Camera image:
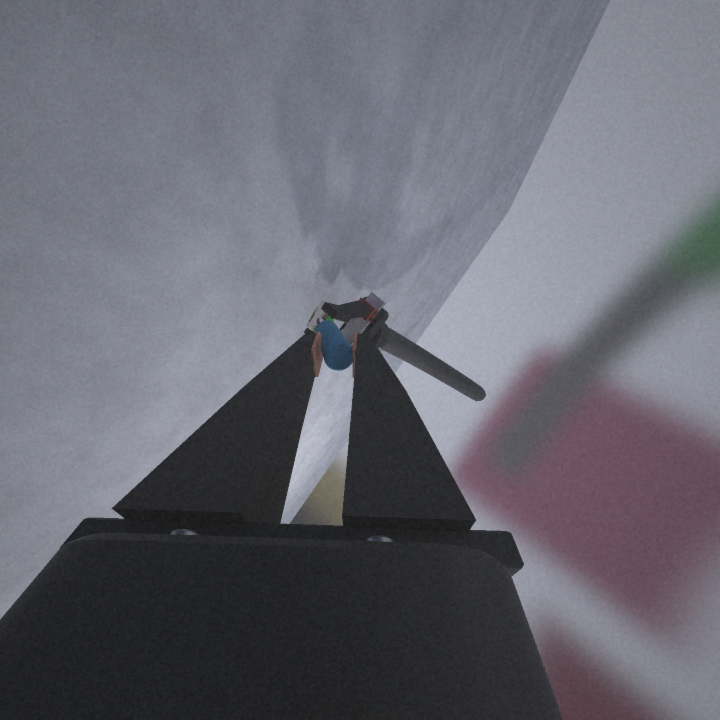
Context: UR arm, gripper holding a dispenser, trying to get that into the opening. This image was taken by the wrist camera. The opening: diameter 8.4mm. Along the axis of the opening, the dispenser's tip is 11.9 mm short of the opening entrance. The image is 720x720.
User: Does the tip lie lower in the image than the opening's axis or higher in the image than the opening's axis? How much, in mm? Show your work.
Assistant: Tip at (320, 317), opening at (321, 322)
Gap along the axis ≈ 11.9 mm
Pushed straight in, it lands at (321, 314)
Its miss has a component of 7.4 px up in the image
Scale that way ≈ 1.19 px/mm
Offset = 7.4 / 1.19 = 6.2 mm
Answer: higher, 6.2 mm
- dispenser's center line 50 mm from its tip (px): (328, 333)
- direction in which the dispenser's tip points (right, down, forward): [-0.24, -0.35, 0.91]
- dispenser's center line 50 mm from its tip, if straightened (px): (315, 332)
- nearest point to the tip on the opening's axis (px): (320, 325)
